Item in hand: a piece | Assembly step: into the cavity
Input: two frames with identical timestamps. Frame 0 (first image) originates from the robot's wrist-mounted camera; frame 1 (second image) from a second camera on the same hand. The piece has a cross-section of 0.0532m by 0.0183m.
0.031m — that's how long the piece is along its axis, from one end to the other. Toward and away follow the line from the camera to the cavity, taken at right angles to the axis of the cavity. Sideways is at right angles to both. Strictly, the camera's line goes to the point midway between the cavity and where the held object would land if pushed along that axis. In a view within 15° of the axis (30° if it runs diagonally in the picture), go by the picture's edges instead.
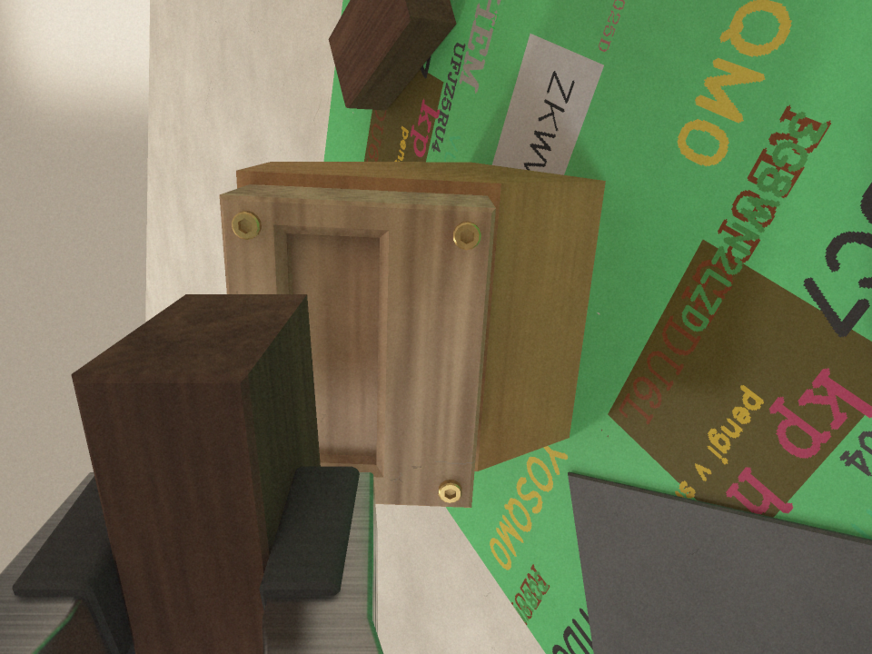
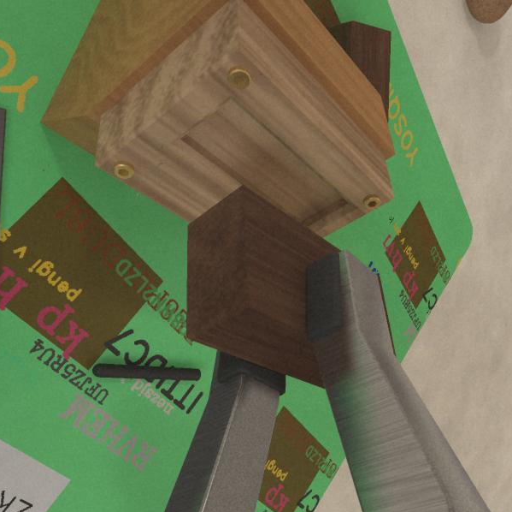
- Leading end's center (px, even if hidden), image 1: [265, 445]
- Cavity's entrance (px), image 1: [333, 361]
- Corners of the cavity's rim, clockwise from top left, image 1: [283, 235], [378, 239], [375, 469], [293, 466]
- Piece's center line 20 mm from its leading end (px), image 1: [224, 523]
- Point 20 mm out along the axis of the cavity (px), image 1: [314, 403]
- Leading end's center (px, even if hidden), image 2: [293, 251]
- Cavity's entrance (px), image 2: [272, 179]
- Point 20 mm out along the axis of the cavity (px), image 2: [277, 232]
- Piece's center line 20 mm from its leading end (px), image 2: [300, 318]
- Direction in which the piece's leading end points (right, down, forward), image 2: [-0.11, -0.86, 0.50]
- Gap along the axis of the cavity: 0.0309 m
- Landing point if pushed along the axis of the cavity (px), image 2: [283, 163]
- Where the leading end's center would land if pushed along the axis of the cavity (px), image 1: [304, 370]
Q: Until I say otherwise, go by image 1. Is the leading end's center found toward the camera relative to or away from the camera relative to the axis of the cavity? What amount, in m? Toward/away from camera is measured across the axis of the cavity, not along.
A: 0.0048 m away
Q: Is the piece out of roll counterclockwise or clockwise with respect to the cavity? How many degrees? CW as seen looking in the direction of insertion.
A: 2.7° counterclockwise
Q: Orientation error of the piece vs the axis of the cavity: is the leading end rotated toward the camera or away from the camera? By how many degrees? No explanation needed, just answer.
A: 0.0°
